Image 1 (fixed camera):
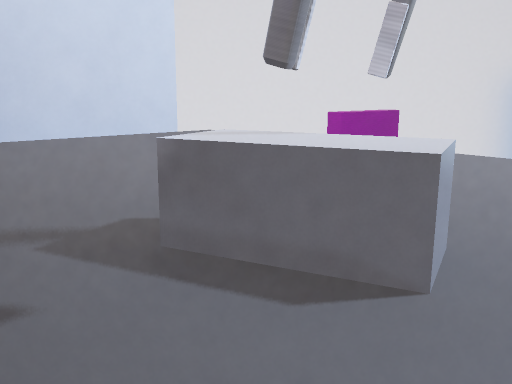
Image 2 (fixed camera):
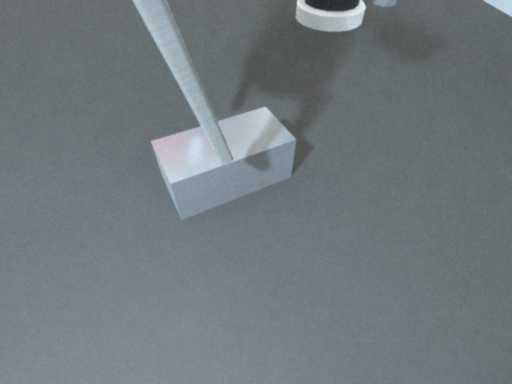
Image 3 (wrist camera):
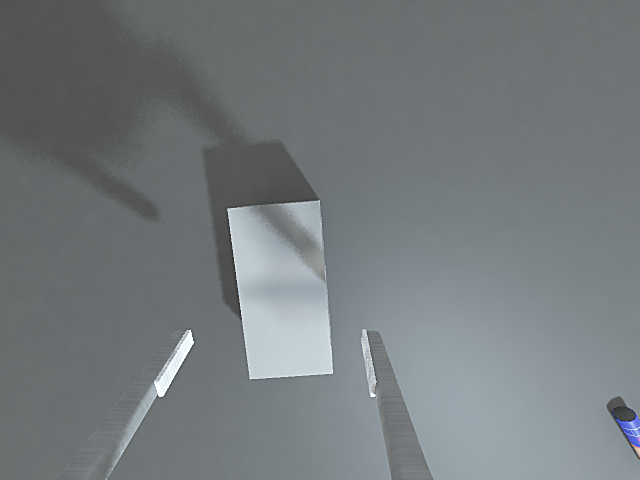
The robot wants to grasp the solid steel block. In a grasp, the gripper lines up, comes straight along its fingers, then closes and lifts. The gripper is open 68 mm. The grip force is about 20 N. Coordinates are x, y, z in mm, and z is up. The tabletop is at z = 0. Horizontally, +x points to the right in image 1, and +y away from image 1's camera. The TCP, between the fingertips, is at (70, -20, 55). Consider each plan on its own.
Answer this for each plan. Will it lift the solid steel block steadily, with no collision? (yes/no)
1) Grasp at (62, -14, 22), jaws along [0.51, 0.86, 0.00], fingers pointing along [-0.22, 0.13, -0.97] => yes
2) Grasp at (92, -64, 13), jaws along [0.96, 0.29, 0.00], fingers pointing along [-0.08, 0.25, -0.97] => no
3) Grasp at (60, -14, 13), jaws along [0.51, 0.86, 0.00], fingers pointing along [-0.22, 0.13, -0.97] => yes
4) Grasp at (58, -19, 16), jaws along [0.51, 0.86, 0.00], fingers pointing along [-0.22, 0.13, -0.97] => yes
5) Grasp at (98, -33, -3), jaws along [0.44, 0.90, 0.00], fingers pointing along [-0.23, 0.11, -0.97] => no
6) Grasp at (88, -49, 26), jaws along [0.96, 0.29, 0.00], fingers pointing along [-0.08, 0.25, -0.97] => no
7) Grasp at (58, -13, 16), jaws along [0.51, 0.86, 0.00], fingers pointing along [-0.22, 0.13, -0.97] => yes
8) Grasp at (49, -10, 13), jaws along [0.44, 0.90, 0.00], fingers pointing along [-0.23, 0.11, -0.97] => yes
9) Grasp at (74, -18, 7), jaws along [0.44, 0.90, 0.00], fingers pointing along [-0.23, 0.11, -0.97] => yes
